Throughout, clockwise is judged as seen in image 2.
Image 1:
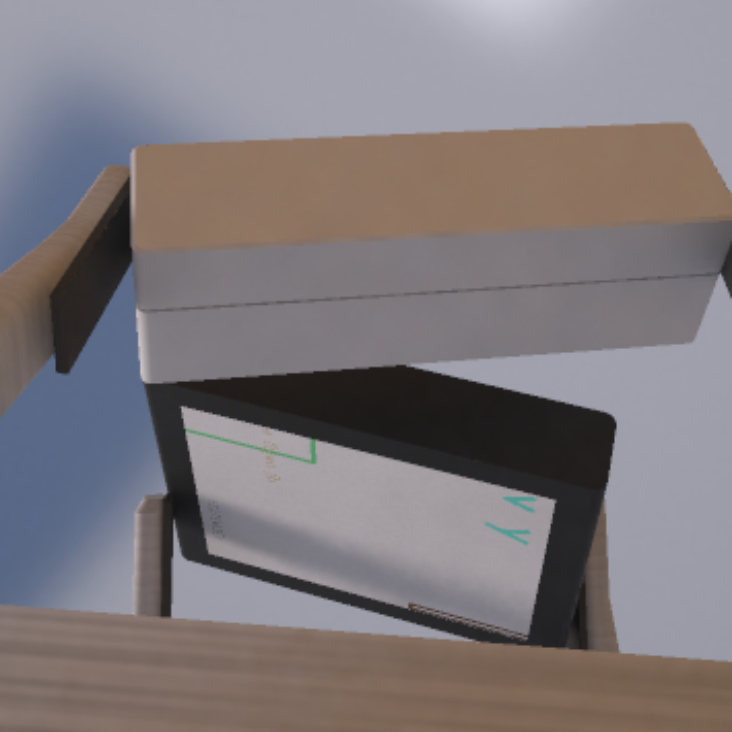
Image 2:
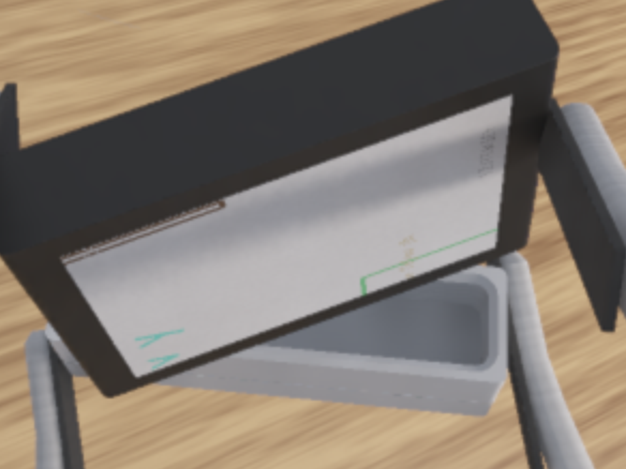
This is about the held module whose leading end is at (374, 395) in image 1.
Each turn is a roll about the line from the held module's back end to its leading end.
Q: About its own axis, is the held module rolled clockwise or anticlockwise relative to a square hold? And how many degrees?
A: Anticlockwise, 21 degrees
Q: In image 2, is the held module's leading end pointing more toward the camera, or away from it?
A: Away
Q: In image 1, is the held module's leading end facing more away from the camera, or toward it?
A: Toward
